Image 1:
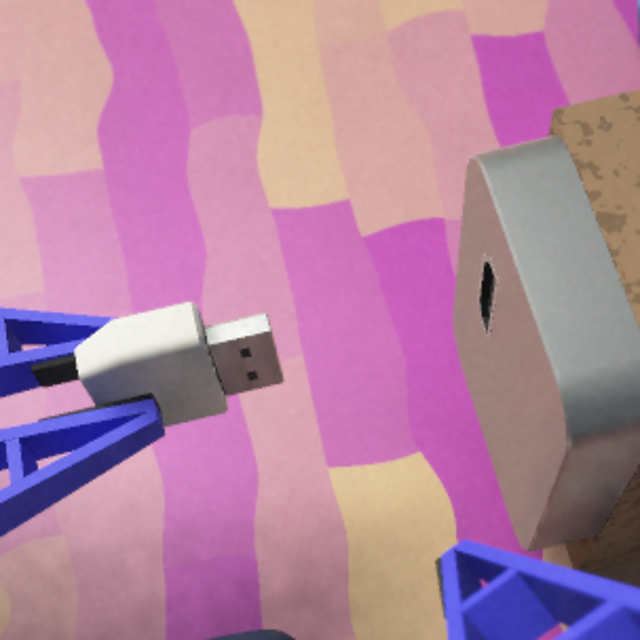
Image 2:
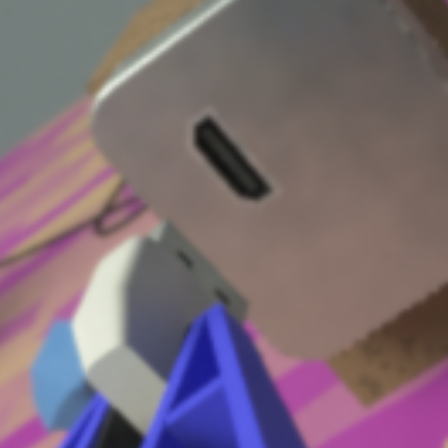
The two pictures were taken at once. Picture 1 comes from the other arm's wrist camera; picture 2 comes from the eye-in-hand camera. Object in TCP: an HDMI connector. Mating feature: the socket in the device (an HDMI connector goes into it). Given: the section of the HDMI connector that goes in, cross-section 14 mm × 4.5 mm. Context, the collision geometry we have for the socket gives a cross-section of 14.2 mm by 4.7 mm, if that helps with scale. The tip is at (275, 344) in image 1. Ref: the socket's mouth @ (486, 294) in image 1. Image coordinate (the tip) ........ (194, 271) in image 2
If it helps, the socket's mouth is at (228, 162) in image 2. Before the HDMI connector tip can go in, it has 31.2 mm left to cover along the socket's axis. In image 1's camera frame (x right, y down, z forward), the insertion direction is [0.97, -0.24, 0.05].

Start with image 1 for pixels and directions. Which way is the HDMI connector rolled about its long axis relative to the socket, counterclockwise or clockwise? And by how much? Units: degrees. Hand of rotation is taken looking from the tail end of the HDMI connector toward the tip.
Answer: 3 degrees counterclockwise

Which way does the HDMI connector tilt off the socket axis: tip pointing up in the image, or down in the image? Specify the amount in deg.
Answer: 0 degrees

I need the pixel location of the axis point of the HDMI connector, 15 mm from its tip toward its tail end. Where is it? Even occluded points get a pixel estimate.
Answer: (172, 368)

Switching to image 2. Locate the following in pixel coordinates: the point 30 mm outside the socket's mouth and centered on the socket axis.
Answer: (196, 266)

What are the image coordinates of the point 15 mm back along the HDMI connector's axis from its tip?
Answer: (172, 341)

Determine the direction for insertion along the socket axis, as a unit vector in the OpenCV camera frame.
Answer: [0.01, -0.33, 0.95]

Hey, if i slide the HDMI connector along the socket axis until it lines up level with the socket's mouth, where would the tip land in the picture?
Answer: (228, 161)

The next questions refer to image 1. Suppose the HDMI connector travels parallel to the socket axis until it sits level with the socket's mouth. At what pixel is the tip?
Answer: (486, 294)
